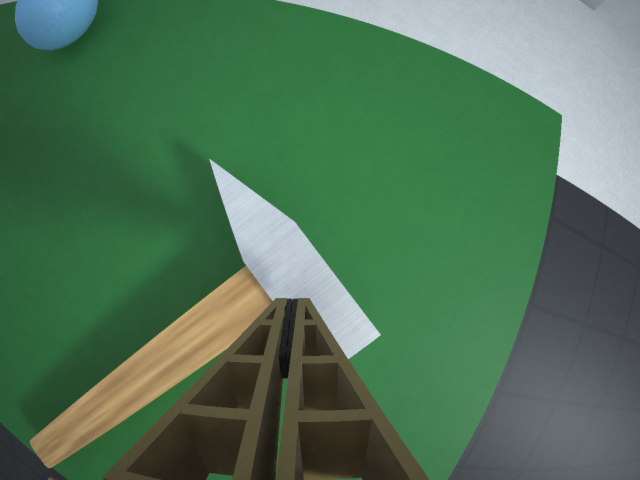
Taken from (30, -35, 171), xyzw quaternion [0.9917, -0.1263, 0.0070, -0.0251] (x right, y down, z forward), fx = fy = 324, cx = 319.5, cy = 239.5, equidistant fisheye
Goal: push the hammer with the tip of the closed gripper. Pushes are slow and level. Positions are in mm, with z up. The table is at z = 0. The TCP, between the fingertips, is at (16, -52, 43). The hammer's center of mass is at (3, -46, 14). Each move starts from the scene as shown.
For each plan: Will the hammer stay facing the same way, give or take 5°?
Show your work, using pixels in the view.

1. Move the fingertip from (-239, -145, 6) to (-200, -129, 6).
Center of mass: (269, 292)
Path: (40, 458) to (58, 445)
Looking along the push, its line passes 1 mm left of the center of mass.
That leaves almost no lever to turn it.
Answer: Yes

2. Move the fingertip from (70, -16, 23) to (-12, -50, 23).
Center of mass: (269, 292)
Path: (388, 197) to (238, 311)
Looking along the push, its line passes 1 mm right of the center of mass.
That leaves almost no lever to turn it.
Answer: Yes

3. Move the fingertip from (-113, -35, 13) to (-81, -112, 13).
Center of mass: (269, 292)
Path: (86, 313) to (166, 429)
Looking along the push, its line passes 103 mm right of the center of mass.
Pushing on the right turns it counterclockwise.
Answer: No
